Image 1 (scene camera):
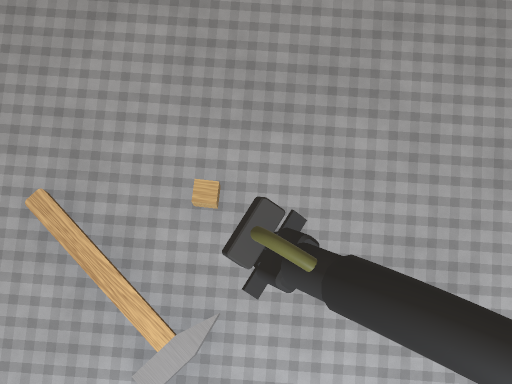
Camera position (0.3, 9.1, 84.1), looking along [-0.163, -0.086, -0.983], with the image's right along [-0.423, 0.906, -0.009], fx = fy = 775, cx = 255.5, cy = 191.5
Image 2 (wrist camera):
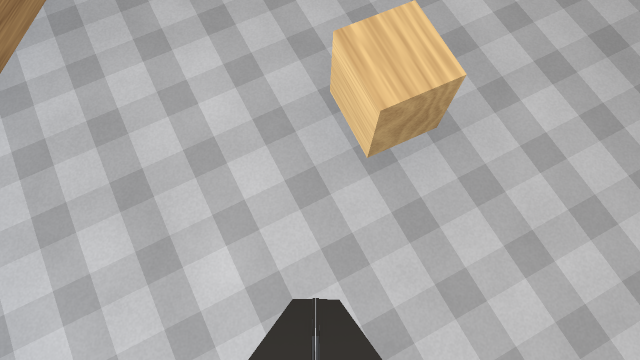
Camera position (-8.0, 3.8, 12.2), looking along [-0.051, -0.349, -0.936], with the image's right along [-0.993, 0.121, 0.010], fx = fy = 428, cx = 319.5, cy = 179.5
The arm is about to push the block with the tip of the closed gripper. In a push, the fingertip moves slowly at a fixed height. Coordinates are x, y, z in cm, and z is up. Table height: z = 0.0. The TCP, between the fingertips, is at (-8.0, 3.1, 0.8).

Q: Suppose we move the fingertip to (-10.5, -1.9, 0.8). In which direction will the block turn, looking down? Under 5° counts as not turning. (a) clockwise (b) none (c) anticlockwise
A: b
